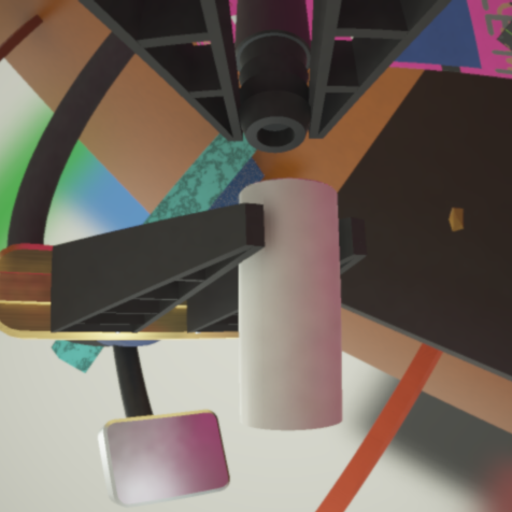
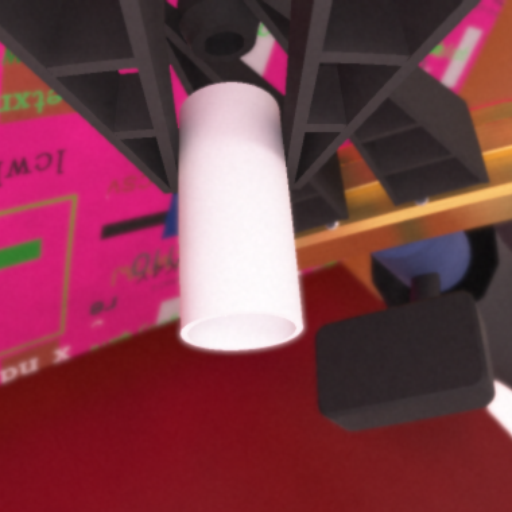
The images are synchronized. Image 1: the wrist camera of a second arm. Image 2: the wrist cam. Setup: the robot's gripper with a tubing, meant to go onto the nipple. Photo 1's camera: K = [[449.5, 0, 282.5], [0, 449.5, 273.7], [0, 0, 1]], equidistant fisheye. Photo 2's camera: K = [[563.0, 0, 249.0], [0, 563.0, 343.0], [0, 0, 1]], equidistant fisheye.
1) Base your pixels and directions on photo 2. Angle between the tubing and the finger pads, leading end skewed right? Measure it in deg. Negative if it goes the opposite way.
-1
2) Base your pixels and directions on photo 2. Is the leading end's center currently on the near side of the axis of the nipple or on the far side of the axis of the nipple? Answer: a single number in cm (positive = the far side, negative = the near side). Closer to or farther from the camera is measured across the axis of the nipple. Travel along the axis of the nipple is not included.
0.20
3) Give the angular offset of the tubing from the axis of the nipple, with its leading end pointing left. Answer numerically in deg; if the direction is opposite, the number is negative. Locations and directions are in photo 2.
-4
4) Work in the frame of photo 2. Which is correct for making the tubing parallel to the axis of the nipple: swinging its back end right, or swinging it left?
right
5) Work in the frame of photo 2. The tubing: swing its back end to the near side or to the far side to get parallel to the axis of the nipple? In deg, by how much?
far side, 11 deg
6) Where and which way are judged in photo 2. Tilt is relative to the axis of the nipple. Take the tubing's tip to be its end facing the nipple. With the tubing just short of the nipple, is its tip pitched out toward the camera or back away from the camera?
Back away from the camera
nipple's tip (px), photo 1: [275, 135]
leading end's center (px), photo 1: [288, 194]
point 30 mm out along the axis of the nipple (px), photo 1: [279, 254]
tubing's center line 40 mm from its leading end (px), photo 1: [290, 387]
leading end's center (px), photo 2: [228, 115]
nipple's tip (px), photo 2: [224, 44]
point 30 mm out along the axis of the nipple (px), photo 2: [244, 167]
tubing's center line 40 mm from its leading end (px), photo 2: [239, 295]
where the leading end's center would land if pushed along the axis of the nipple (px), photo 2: [218, 50]
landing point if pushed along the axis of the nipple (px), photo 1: [285, 132]
